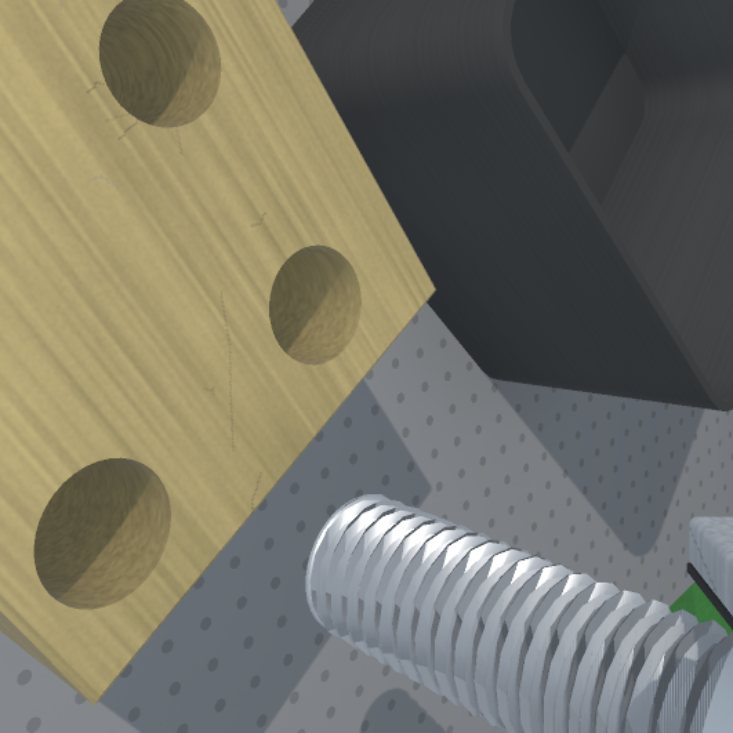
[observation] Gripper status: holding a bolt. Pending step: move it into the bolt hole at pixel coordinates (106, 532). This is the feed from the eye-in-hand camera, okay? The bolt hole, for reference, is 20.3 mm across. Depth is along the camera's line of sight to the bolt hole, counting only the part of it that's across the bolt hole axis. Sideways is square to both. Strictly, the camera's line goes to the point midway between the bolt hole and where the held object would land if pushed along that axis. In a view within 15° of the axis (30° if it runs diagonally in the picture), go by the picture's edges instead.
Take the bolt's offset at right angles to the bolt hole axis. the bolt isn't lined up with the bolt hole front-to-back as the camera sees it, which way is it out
back, away from the camera
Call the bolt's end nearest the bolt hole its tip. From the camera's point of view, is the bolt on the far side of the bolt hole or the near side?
The far side
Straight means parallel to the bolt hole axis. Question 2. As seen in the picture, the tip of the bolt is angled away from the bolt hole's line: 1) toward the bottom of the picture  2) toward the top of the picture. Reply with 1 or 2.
2
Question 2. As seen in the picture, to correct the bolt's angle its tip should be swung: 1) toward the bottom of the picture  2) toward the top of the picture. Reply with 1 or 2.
1
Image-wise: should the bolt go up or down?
Down
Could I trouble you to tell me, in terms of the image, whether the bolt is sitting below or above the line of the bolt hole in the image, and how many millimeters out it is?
Above, 9.1 mm
